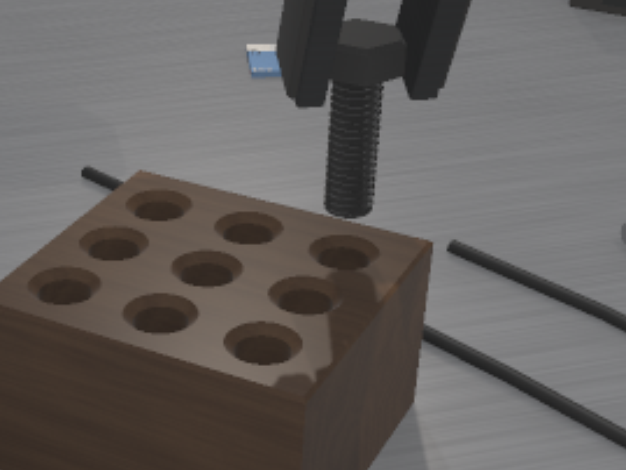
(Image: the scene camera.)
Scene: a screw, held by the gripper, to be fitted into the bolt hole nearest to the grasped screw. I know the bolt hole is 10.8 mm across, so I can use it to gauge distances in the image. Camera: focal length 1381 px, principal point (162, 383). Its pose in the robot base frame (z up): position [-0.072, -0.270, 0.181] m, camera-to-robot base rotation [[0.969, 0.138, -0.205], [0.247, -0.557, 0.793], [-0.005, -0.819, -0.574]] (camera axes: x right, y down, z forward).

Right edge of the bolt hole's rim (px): (370, 253)
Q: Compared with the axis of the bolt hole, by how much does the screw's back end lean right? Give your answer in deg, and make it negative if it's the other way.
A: 0
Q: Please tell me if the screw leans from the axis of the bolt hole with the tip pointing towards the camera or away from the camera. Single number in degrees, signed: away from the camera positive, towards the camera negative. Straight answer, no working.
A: 0
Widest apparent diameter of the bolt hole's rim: 53 px
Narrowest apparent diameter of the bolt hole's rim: 26 px
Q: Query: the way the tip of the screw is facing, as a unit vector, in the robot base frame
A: [0.01, 0.00, -1.00]
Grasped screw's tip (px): (348, 208)
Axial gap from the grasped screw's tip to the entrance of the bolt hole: 10.0 mm
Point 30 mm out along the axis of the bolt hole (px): (355, 115)
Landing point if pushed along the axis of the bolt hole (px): (344, 251)
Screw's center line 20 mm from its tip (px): (355, 114)
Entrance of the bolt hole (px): (344, 251)
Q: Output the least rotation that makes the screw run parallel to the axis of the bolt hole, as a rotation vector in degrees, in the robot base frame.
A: [0, 0, 0]
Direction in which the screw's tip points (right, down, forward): [0.01, 0.82, 0.57]
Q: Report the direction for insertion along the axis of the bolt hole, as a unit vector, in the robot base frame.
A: [0.00, 0.00, -1.00]
